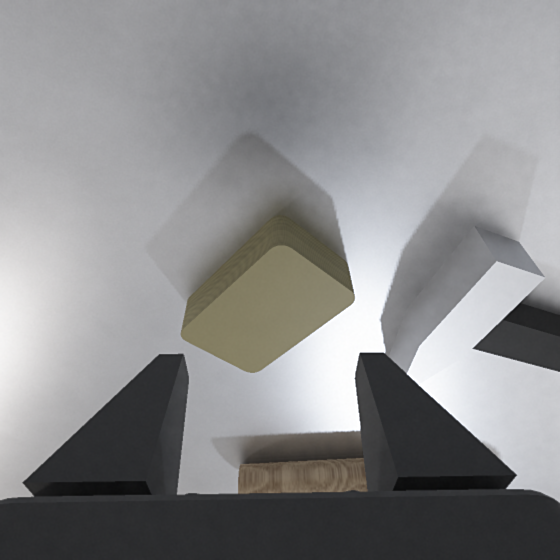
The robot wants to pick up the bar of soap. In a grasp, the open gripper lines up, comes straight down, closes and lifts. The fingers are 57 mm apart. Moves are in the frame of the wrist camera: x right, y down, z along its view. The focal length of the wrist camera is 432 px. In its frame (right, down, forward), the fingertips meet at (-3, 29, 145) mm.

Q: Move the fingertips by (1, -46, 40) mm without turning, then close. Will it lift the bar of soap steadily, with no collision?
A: No.

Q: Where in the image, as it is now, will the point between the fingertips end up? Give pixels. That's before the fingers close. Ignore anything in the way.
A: (275, 238)

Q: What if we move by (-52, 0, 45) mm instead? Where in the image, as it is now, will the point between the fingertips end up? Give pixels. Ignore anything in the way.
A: (156, 344)

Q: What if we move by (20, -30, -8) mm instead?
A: (334, 276)
